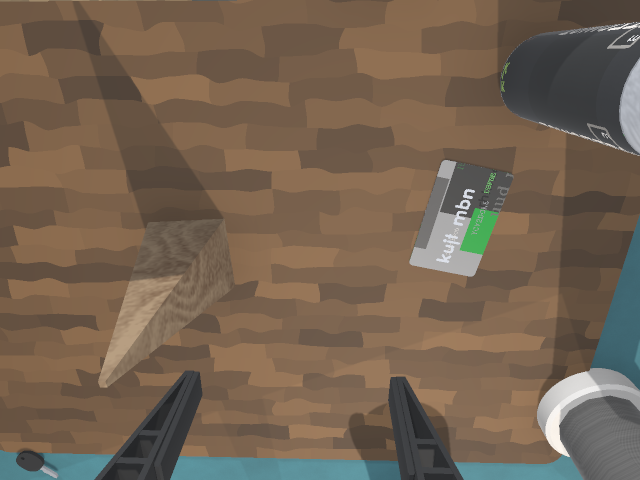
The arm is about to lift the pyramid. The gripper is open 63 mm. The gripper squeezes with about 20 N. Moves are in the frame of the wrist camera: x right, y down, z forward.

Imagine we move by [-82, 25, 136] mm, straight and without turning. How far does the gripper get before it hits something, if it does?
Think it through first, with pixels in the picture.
Path of the gripper's tip: [294, 385] to [183, 352]
Height above the table: 191 mm to 78 mm
After 103 mm, a finger hits the pyramid at [107, 387].
Answer: About 103 mm
